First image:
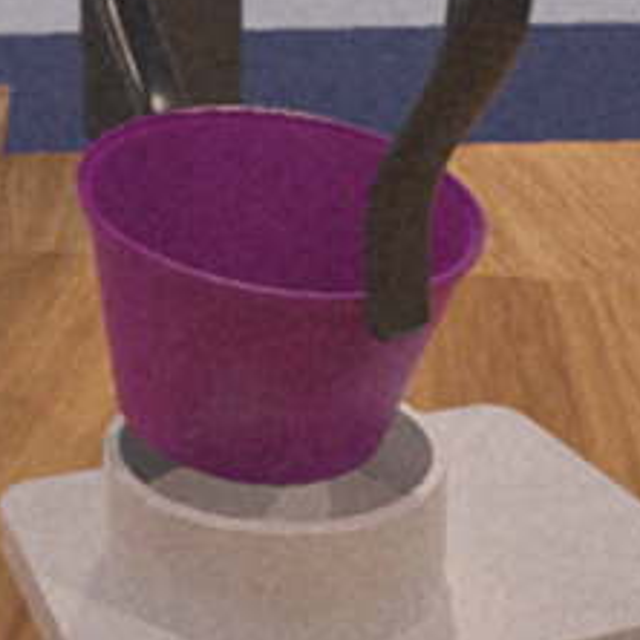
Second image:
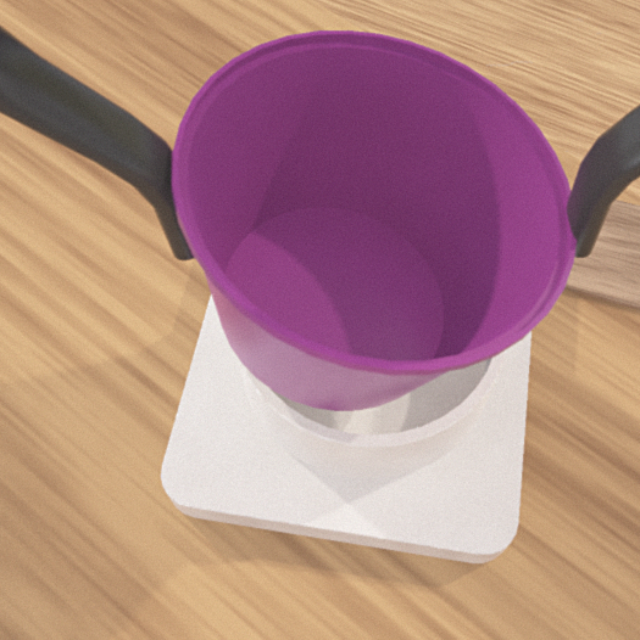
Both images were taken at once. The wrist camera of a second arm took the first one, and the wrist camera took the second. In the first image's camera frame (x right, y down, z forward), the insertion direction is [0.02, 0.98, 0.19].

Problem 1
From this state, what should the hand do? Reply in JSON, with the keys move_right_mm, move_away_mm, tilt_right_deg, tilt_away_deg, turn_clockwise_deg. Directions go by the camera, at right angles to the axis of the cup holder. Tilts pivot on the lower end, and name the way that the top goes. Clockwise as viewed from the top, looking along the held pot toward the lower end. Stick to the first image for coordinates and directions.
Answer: {"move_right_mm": 4.4, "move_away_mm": -7.0, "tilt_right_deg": -7, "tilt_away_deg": 9, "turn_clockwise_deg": 0}
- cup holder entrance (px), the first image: x=273, y=441
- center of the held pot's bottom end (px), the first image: x=250, y=398
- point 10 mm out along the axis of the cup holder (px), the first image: x=274, y=390
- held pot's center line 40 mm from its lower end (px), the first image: x=276, y=209
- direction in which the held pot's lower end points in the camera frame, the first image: [-0.08, 0.93, 0.35]
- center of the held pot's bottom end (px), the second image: x=335, y=302
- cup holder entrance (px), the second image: x=372, y=313
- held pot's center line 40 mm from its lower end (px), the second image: x=379, y=194
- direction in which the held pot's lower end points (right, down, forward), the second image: [-0.24, 0.47, 0.85]
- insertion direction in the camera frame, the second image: [-0.05, 0.47, 0.88]
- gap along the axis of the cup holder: 5 mm
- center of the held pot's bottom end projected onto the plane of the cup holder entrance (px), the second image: x=335, y=313
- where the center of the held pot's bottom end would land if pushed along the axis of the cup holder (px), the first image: x=250, y=423
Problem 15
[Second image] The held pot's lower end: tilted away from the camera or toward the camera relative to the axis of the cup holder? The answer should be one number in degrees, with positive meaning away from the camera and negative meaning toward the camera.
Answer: -1
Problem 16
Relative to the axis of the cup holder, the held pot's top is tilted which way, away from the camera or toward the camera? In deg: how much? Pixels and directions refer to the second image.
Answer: away, 1 degree
